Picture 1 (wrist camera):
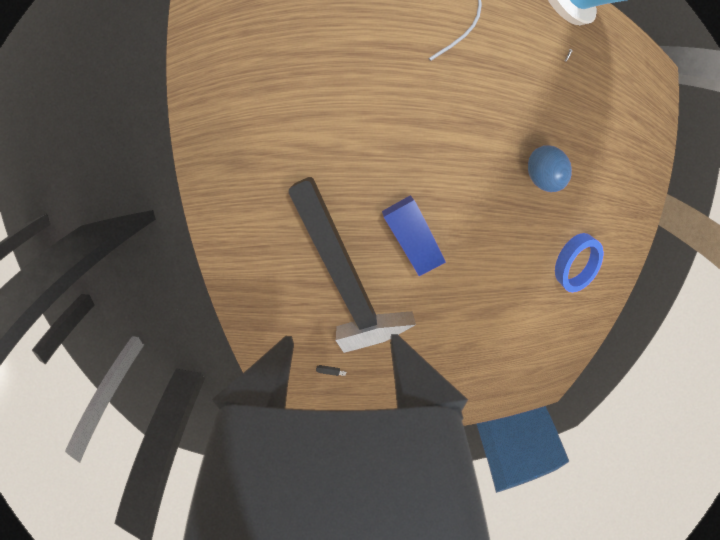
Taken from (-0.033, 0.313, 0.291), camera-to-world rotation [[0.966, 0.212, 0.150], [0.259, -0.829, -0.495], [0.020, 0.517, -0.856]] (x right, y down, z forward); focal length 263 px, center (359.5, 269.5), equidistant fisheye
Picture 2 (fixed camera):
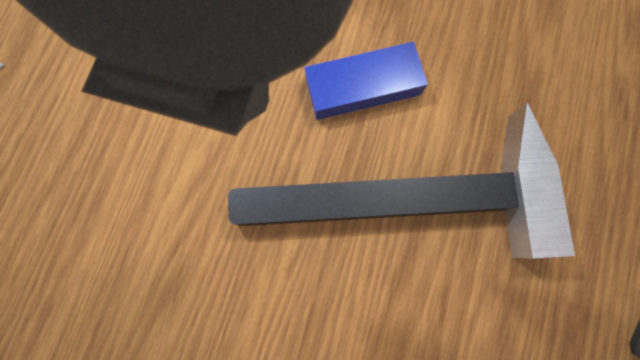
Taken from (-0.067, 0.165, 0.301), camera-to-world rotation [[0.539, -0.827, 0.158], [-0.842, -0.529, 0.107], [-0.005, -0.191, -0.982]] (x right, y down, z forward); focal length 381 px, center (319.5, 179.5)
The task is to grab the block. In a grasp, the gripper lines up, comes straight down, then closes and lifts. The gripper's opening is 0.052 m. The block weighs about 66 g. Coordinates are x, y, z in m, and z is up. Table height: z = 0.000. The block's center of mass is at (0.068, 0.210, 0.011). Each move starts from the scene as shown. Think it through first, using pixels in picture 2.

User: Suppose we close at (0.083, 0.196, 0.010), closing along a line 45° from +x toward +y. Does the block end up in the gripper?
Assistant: Open fingertips: (380, 47) and (396, 104)
Their height above the table: 0.010 m
Way in: clear.
The fingers overlap it by 0.011 m from their tips.
Width at the pads: 0.038 m
Once gripped, the pads press on it head-on.
Weight: about 66 g
Center of mass: (364, 81), 0.021 m horizontally from the middle of where it's gripped
The pads can hold that.
Answer: Yes

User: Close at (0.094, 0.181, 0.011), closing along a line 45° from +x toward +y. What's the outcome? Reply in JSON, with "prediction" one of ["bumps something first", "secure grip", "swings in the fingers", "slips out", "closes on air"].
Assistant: Open fingertips: (403, 46) and (419, 104)
Their height above the table: 0.011 m
Way in: clear.
The fingers overlap it by 0.010 m from their tips.
Width at the pads: 0.038 m
Once gripped, the pads press on it head-on.
Weight: about 66 g
Center of mass: (364, 81), 0.039 m horizontally from the middle of where it's gripped
The pads can hold that.
Answer: {"prediction": "secure grip"}
